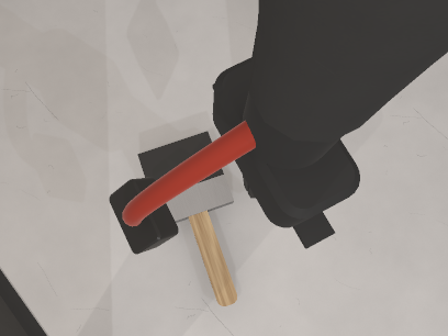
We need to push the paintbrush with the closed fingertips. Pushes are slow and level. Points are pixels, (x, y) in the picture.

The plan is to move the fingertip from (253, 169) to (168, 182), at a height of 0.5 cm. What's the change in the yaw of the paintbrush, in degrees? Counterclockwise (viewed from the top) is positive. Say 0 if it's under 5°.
34
